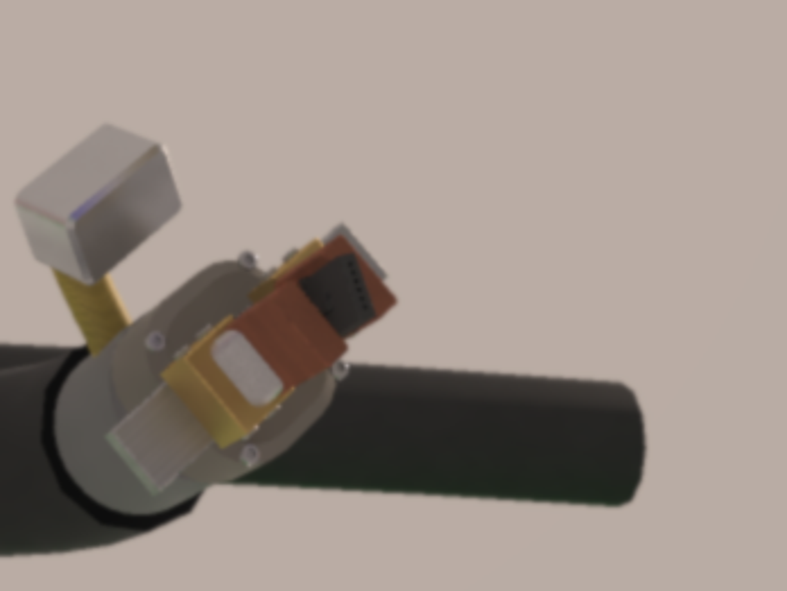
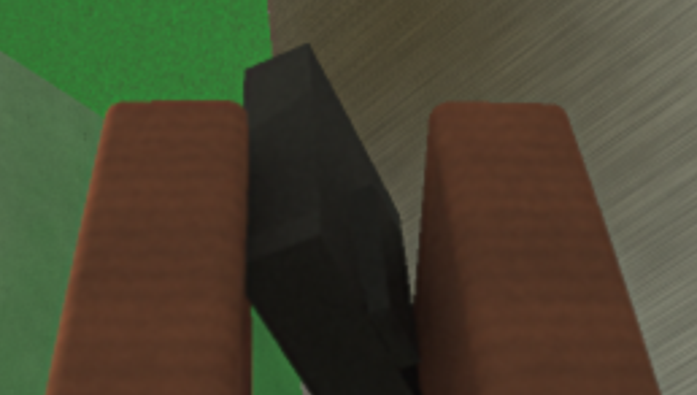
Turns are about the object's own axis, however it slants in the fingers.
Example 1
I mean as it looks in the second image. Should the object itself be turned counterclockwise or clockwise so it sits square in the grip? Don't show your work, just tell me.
clockwise
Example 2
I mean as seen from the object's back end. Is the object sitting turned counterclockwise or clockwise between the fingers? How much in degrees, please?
counterclockwise, 26°
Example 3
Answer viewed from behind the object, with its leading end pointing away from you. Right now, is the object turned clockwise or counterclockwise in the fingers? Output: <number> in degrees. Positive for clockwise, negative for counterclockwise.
-26
